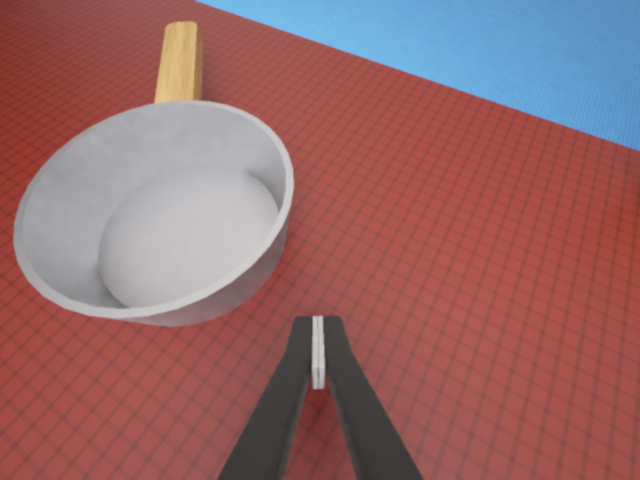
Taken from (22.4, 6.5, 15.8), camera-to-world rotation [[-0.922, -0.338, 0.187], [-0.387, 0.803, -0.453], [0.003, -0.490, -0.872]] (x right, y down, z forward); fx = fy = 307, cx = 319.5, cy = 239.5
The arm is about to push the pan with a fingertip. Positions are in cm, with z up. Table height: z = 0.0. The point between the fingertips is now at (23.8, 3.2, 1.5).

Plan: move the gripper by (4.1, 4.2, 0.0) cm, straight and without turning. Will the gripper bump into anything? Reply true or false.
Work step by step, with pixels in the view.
Path of the gripper's tip: (317, 325) to (191, 378)
Height above the table: 1.5 cm to 1.5 cm
Nothing is in the way.
Answer: false

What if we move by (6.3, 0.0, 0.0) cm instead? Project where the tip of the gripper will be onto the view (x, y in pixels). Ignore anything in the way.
(203, 276)

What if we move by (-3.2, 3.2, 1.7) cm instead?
(366, 434)

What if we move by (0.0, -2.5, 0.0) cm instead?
(337, 278)

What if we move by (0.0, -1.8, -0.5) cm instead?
(331, 294)
